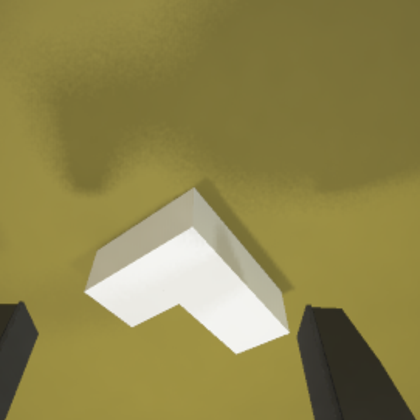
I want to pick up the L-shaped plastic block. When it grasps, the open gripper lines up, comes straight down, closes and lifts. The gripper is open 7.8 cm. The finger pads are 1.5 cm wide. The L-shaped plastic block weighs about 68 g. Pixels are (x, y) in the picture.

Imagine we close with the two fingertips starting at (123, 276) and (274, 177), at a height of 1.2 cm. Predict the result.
A finger hits the L-shaped plastic block on the way in.
